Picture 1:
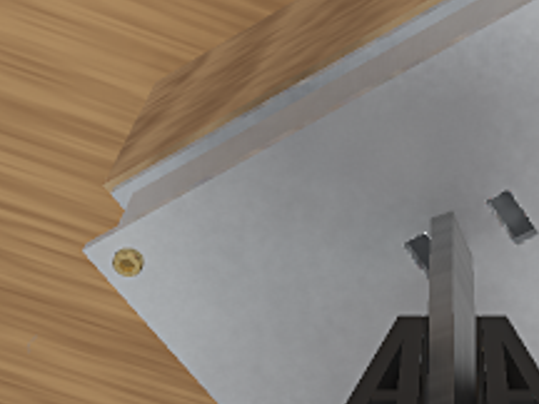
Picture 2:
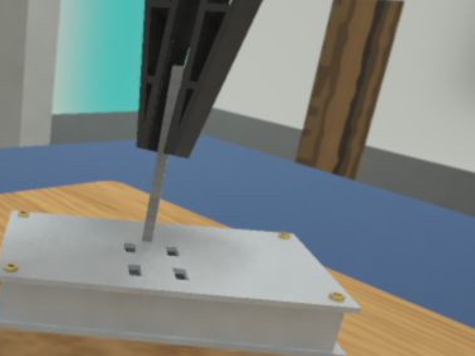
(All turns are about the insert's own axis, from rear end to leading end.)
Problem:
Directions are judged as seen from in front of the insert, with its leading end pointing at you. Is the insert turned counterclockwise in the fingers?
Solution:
no

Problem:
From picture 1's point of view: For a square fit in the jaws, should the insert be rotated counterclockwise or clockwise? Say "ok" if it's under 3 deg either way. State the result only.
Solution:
clockwise
